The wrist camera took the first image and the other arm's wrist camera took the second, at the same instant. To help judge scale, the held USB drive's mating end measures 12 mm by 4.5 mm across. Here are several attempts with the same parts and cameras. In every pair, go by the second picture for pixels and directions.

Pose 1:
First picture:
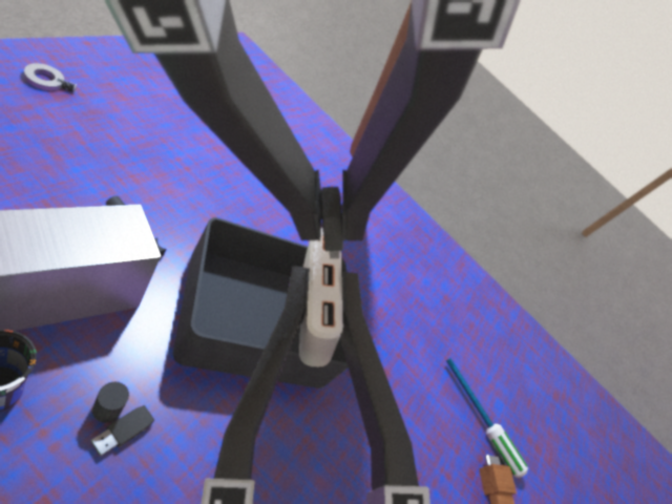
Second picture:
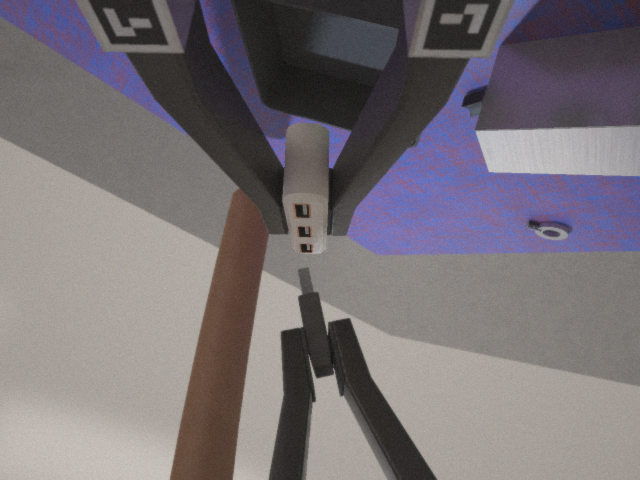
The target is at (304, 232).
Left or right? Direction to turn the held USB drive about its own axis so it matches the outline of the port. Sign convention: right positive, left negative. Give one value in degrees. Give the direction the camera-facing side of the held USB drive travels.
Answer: 3
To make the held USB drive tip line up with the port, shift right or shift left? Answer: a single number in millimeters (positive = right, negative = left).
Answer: -0.6
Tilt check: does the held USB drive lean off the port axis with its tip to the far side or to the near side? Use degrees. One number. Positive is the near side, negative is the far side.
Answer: -16
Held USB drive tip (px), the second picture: (304, 275)
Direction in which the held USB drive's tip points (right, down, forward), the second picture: [-0.19, -0.81, 0.56]

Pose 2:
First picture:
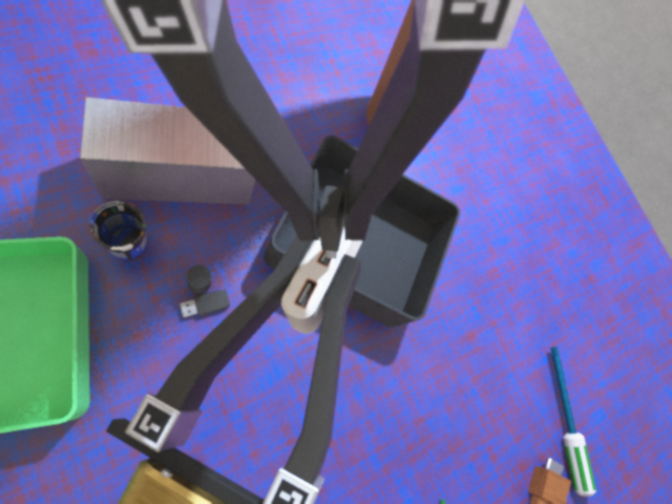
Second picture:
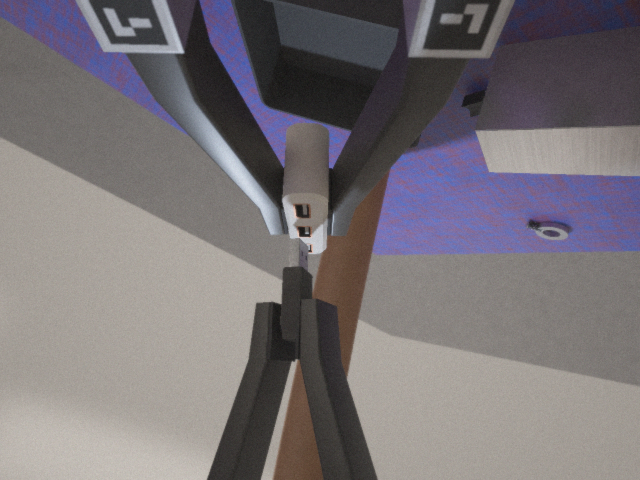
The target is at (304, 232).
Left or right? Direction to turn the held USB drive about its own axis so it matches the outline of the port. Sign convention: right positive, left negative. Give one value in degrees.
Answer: 15
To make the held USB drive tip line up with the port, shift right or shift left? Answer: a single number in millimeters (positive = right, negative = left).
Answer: 2.0
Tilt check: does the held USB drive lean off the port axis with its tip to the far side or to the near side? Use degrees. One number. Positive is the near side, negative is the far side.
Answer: 1
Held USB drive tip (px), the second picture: (299, 242)
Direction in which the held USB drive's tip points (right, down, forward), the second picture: [0.02, -0.95, 0.31]

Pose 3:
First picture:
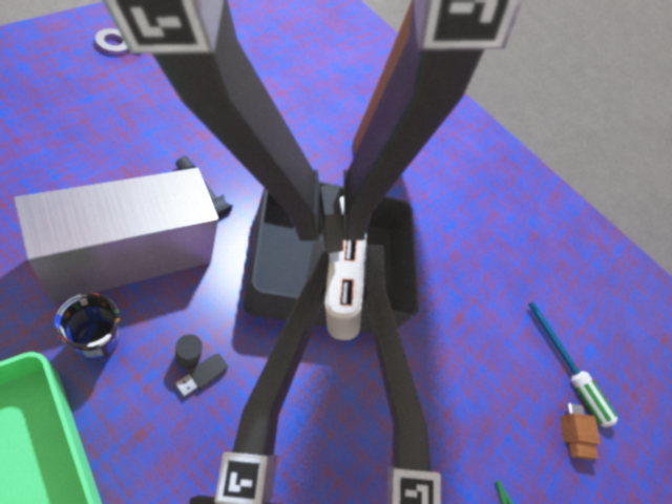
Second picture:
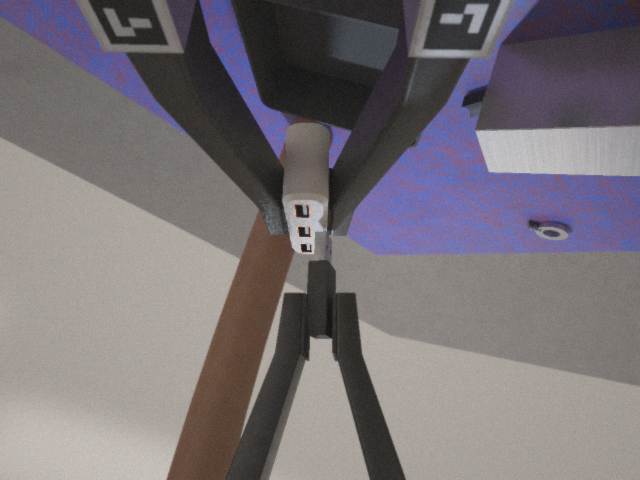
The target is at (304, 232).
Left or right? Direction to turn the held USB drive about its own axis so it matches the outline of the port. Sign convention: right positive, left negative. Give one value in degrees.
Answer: 13
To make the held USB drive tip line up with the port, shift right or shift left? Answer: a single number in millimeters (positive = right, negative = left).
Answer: -7.8
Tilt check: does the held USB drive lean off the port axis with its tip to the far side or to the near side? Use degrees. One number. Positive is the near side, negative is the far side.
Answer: 0
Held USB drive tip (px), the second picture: (323, 236)
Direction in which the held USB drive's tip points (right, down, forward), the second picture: [0.04, -0.94, 0.33]

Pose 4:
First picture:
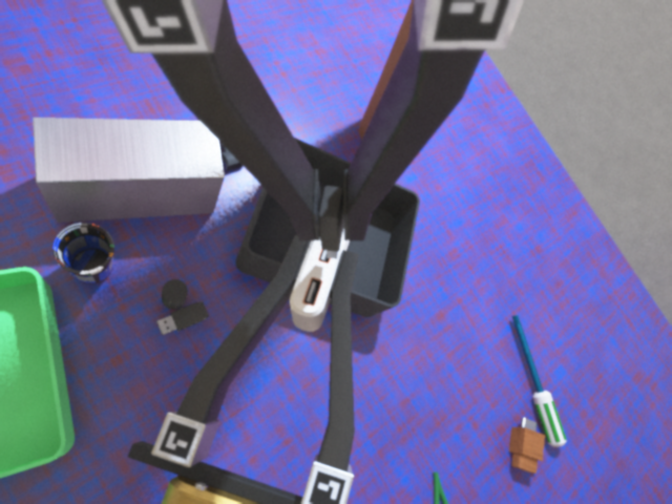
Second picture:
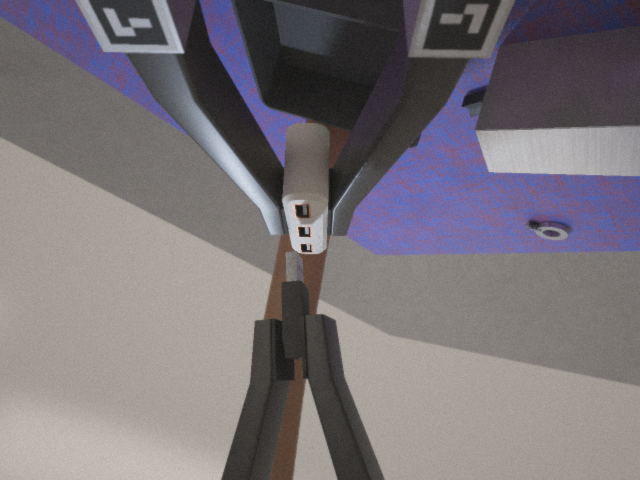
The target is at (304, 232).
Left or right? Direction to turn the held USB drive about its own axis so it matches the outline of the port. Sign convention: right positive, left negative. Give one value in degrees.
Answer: 8
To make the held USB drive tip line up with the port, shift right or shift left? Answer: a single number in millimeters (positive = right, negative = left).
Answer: 3.7
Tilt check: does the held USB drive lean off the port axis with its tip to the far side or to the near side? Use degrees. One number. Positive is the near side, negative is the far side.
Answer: 0
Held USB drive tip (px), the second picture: (294, 255)
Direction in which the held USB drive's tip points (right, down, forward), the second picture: [-0.05, -0.94, 0.33]

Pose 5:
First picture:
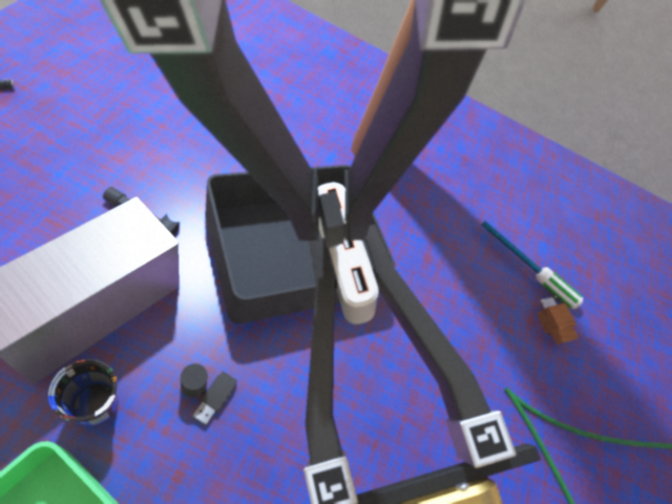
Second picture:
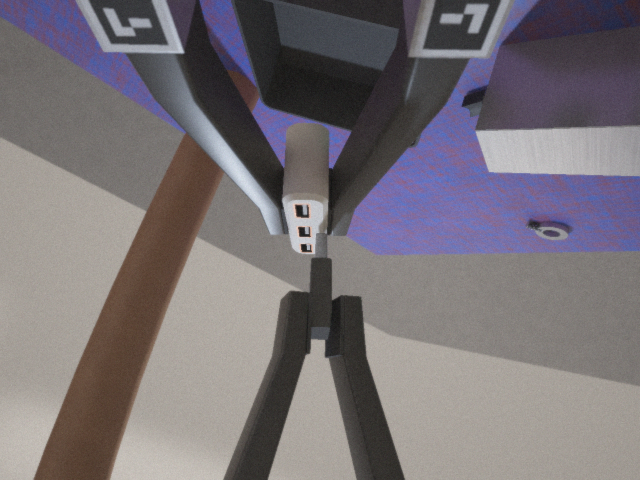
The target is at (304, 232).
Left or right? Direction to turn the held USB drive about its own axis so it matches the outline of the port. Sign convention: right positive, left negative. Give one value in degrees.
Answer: -3
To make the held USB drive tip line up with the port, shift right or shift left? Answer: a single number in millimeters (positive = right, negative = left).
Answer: -6.8
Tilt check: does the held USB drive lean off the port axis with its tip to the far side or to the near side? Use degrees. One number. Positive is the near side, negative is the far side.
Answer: -13
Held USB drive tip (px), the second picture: (321, 240)
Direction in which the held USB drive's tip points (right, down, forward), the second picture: [0.01, -0.85, 0.53]

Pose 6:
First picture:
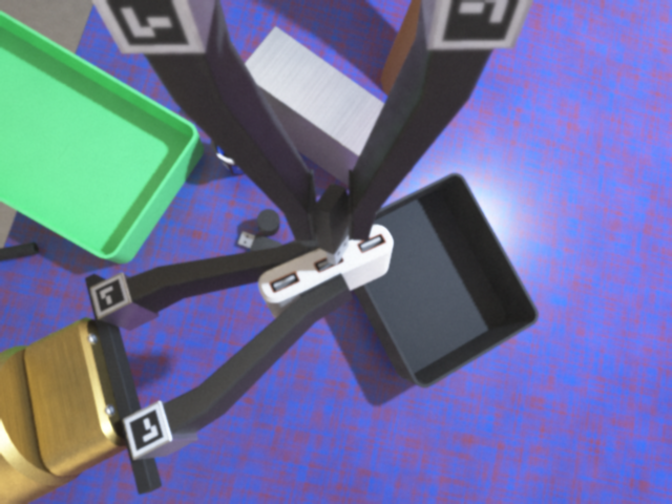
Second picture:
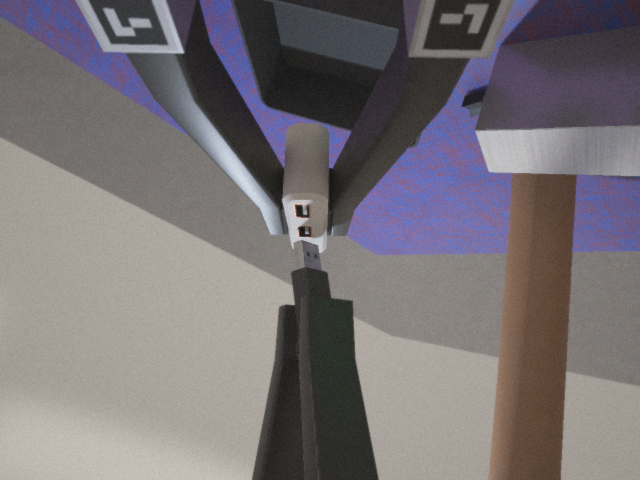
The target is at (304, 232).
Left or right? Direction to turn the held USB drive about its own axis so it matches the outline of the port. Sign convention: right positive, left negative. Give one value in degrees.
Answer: 34
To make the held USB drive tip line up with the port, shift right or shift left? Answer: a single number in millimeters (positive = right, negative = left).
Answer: -0.7
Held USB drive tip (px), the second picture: (305, 243)
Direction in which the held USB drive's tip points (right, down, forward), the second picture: [-0.13, -0.94, 0.32]
